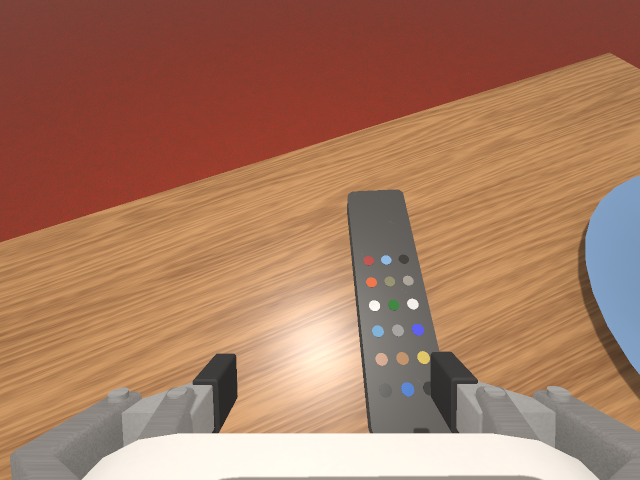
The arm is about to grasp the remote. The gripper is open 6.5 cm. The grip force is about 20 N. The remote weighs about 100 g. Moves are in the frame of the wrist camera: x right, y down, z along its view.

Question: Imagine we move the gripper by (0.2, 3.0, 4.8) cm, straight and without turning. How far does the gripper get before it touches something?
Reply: All the way

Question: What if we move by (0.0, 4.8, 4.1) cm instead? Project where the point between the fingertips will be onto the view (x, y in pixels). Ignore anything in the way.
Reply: (329, 438)

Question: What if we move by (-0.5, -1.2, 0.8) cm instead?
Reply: (318, 332)

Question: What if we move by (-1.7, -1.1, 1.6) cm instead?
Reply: (288, 329)

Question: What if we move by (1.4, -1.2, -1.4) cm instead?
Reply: (382, 353)

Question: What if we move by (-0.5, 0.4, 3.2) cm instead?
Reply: (319, 353)

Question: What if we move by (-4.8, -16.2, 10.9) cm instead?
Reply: (257, 72)
